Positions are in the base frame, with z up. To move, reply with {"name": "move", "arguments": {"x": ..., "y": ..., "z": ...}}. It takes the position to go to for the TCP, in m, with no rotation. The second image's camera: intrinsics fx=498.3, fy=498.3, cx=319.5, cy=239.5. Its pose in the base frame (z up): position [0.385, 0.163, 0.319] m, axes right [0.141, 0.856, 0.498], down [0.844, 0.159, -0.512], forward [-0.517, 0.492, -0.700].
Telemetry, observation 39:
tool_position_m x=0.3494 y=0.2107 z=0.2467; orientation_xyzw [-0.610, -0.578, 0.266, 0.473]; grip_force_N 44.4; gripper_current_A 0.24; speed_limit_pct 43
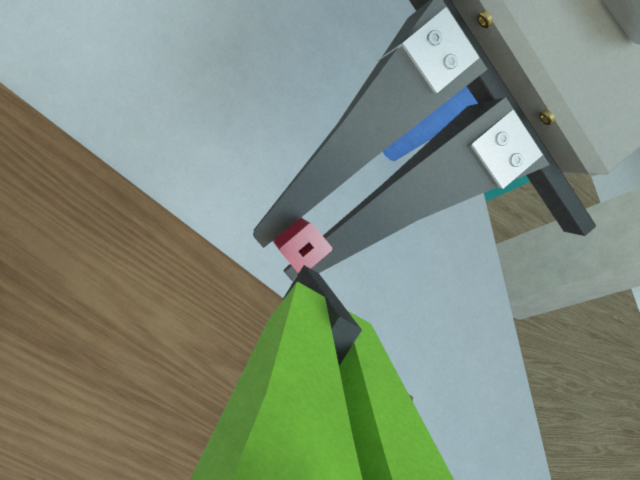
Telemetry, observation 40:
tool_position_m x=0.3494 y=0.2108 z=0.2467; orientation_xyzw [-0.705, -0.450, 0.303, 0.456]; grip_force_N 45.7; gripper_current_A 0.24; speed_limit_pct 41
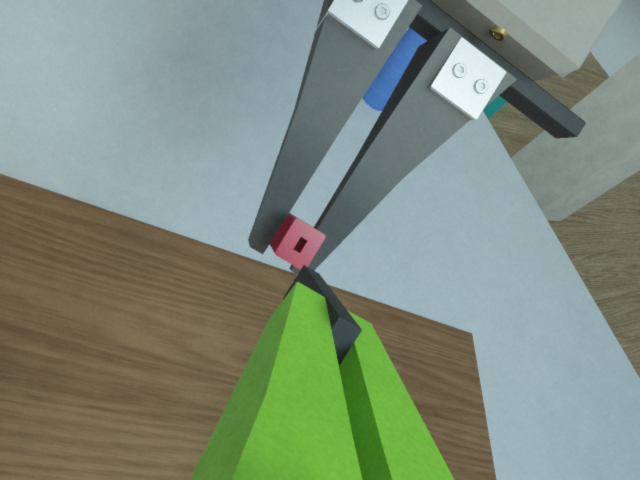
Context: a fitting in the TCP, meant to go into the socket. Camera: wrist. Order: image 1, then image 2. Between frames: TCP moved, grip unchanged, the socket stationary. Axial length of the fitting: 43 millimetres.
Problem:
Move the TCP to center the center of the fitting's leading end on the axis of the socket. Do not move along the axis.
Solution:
{"name": "move", "arguments": {"x": 0.3449, "y": 0.2124, "z": 0.2516}}

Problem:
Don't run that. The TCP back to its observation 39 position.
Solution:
{"name": "move", "arguments": {"x": 0.3494, "y": 0.2107, "z": 0.2467}}
